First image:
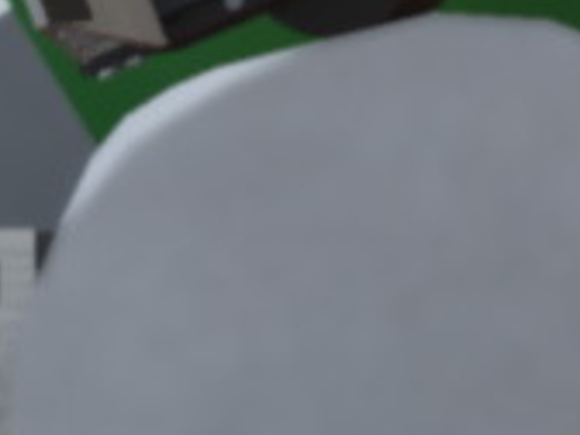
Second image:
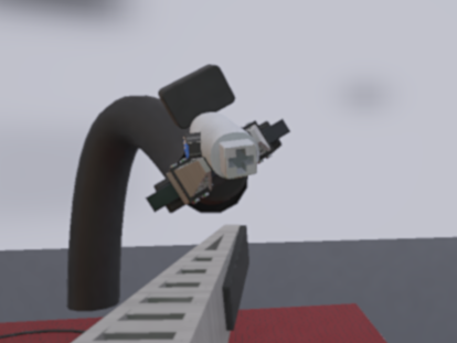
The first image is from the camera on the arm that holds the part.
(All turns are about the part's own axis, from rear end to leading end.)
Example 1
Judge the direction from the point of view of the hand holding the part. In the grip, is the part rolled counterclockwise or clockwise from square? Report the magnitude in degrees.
Counterclockwise, 23°
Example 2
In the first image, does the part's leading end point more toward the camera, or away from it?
Away
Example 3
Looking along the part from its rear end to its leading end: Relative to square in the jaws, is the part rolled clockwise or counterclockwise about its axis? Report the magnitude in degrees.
Counterclockwise, 23°
